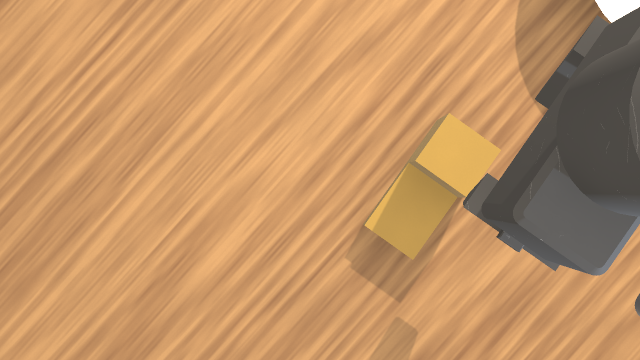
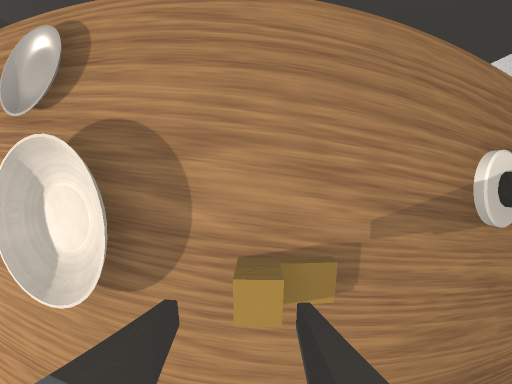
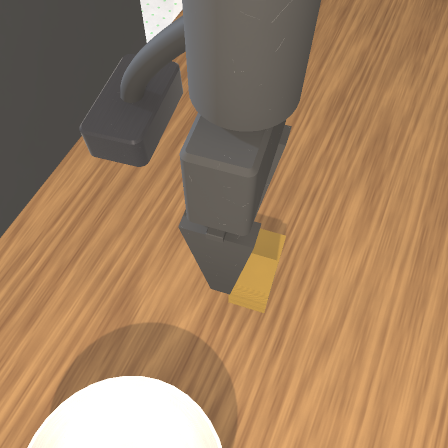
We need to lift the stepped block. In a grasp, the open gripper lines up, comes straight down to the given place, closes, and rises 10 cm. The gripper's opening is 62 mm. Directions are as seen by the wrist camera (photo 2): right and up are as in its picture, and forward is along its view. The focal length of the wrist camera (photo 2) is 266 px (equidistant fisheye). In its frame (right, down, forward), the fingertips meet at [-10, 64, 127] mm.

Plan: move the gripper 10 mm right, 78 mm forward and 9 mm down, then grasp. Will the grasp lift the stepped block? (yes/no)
yes
